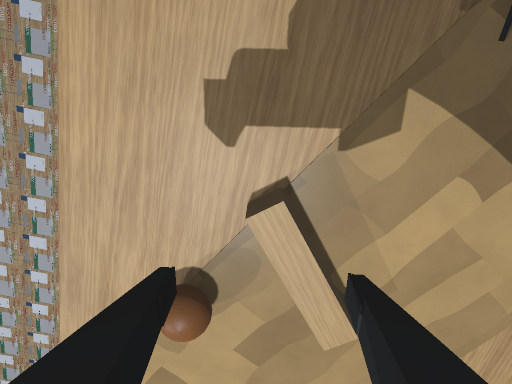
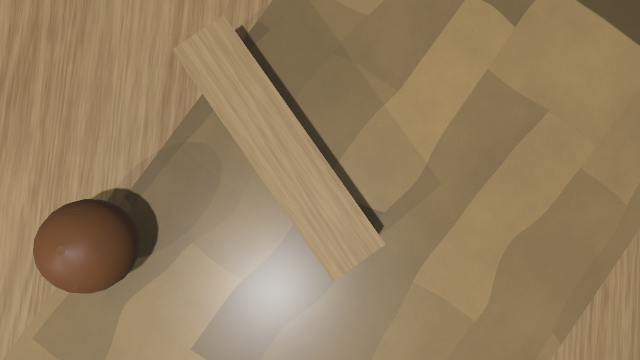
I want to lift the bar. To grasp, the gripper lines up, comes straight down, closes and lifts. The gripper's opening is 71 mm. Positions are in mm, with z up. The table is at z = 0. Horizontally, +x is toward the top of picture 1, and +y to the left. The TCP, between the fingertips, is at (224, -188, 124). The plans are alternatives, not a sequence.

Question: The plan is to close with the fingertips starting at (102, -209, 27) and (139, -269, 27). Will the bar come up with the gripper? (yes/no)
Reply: yes

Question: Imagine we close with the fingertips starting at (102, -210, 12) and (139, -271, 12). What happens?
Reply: It's held firmly, and lifts cleanly.

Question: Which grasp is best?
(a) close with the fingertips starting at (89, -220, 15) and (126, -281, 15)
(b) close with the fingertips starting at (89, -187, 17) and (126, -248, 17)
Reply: (a)

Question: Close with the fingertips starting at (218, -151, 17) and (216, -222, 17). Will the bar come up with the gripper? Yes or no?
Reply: No

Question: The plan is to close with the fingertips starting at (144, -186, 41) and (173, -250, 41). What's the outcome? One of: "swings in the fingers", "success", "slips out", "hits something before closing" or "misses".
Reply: misses

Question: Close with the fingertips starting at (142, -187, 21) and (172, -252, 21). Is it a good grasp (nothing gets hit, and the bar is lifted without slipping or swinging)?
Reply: Yes.

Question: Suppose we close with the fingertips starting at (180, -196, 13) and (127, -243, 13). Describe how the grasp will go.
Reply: A finger hits the bar on the way in.

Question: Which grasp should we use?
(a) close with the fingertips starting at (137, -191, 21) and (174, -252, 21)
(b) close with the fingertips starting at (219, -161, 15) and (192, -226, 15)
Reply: (a)

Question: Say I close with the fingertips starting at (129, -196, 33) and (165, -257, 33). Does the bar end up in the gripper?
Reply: No.

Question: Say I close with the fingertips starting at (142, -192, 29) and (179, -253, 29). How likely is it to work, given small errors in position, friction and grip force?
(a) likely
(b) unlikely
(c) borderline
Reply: c
